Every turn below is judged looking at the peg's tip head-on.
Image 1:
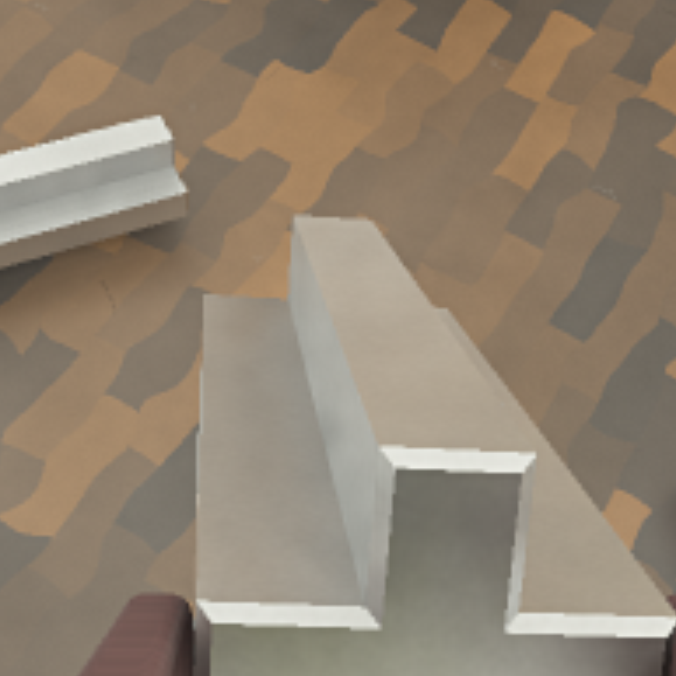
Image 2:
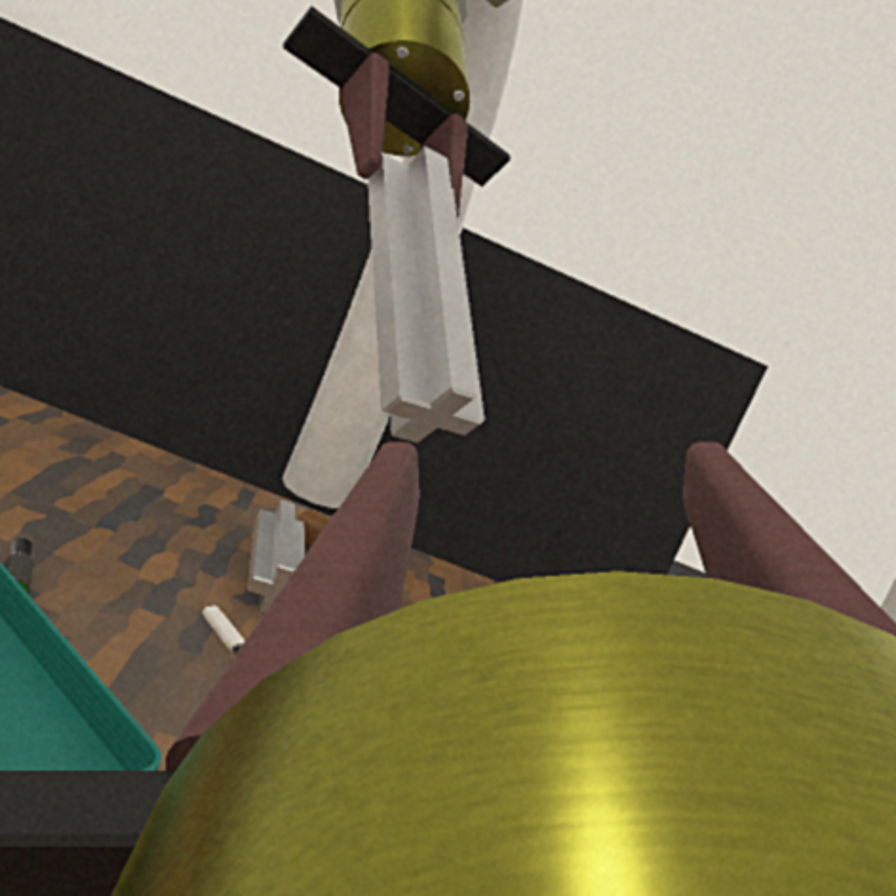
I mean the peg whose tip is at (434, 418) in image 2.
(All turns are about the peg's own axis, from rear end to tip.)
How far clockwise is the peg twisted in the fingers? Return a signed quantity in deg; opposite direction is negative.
-4

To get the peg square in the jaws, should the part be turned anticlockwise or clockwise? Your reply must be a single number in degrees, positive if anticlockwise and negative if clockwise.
-4
